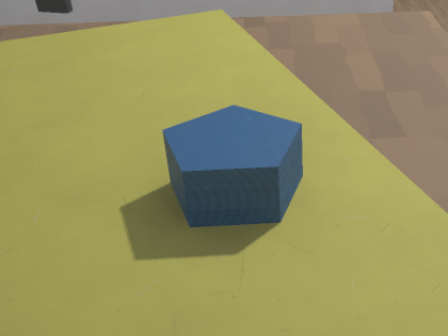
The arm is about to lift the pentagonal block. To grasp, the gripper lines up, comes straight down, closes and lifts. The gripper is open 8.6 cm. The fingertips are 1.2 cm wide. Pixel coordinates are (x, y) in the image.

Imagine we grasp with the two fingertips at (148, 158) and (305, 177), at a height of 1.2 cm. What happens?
It's held firmly, and lifts cleanly.
